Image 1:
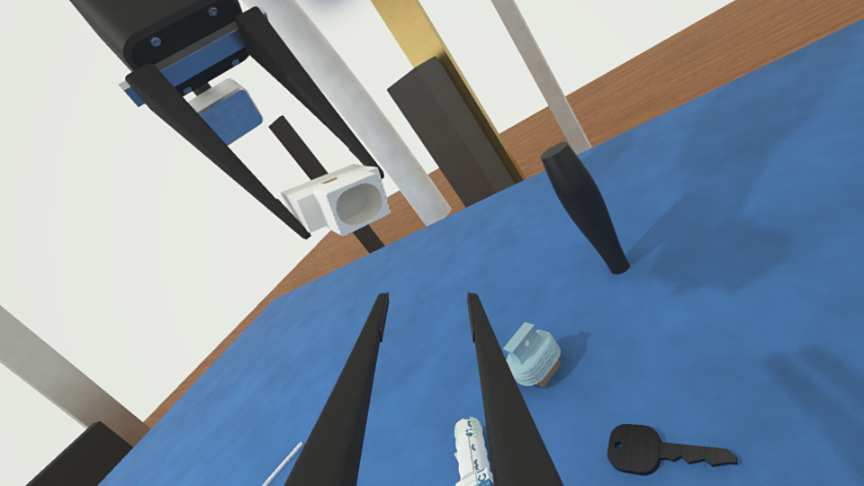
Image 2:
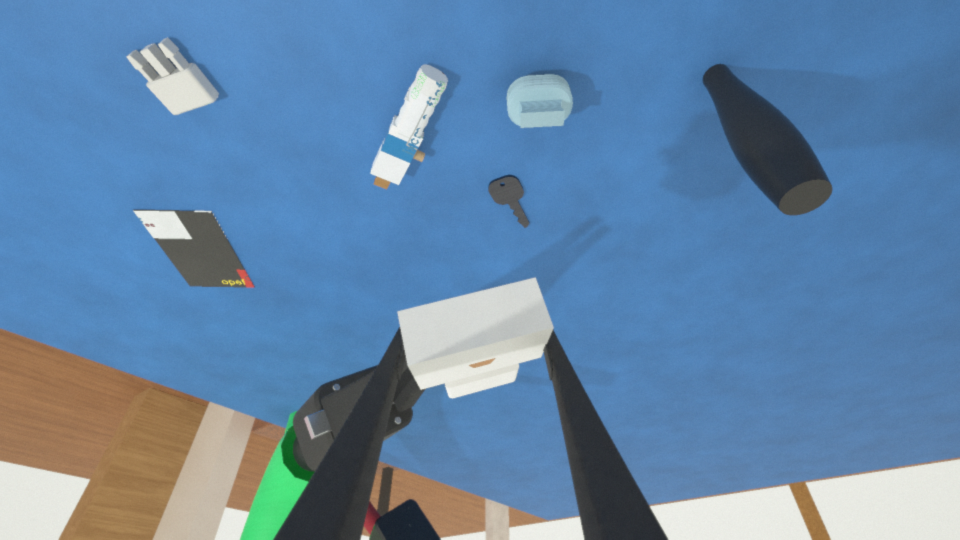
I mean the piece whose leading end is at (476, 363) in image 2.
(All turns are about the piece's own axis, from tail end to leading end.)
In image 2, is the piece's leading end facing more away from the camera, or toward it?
away
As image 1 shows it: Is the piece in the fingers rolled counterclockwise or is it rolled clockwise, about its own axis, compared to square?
clockwise
